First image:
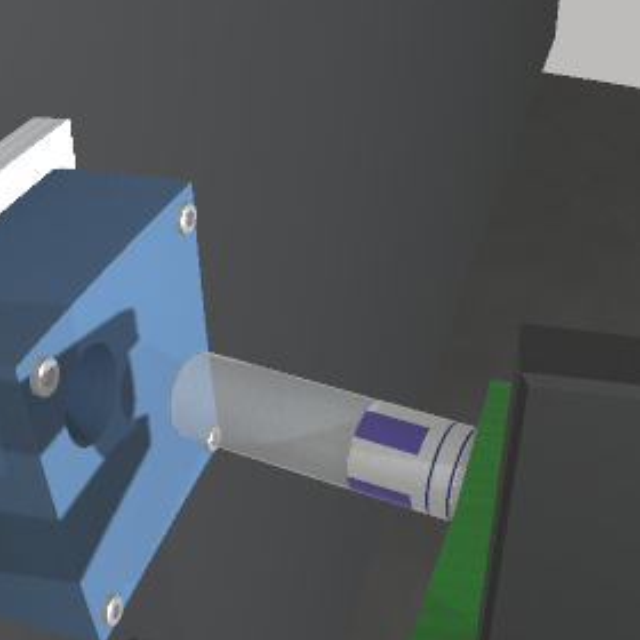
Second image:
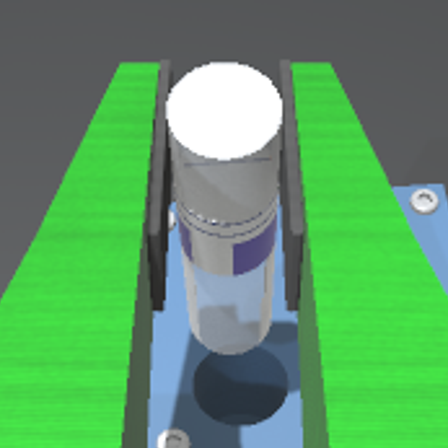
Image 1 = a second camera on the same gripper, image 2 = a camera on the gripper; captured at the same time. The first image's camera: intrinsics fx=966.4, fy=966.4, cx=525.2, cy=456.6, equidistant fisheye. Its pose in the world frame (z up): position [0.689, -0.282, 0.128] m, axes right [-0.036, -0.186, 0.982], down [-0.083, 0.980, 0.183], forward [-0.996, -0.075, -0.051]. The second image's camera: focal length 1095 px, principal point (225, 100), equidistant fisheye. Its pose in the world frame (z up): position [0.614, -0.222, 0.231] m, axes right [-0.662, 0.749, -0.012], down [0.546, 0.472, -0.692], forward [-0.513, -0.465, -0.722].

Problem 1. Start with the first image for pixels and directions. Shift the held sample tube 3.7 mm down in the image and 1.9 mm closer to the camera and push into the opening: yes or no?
No. Swing the held sample tube's tail end 5.6° up in the image and 7.6° farther from the camera, pivoting on its tip. Then make that move, and slide it straight in.
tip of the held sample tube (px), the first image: (190, 392)
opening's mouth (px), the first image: (92, 395)
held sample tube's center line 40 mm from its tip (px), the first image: (401, 455)
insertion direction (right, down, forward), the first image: [-0.98, -0.18, 0.05]
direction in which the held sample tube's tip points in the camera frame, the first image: [-0.94, -0.27, 0.18]
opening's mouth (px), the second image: (240, 383)
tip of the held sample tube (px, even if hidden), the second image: (230, 318)
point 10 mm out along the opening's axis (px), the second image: (240, 358)
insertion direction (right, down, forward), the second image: [0.01, 0.69, 0.72]
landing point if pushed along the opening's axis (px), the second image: (231, 367)
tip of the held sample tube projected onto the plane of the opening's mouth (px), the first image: (101, 375)
